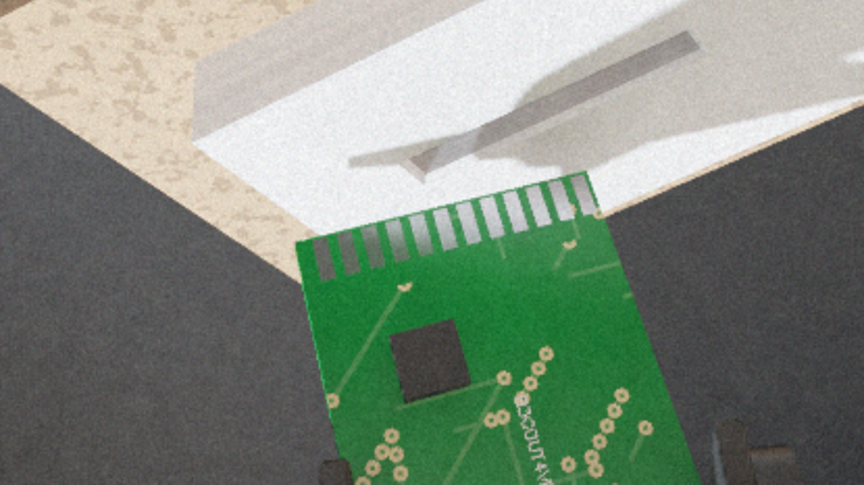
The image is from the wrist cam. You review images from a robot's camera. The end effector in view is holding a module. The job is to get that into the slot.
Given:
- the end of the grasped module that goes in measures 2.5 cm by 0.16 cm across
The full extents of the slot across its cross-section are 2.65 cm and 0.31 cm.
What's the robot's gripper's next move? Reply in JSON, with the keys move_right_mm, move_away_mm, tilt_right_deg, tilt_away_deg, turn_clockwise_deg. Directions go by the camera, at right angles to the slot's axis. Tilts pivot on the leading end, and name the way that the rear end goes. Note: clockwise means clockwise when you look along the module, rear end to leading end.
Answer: {"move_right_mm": 10.2, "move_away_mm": -5.4, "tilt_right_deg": -8, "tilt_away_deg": -8, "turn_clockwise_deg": -32}

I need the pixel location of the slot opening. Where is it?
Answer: [552, 110]

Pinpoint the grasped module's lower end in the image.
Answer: [443, 208]

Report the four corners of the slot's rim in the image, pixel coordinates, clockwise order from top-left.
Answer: [407, 164], [687, 34], [702, 54], [426, 180]

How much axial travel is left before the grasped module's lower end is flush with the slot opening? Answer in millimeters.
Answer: 4.0 mm

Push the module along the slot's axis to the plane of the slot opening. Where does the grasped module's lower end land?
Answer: [439, 168]

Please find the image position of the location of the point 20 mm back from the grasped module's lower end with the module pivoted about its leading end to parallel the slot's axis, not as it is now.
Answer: [472, 443]
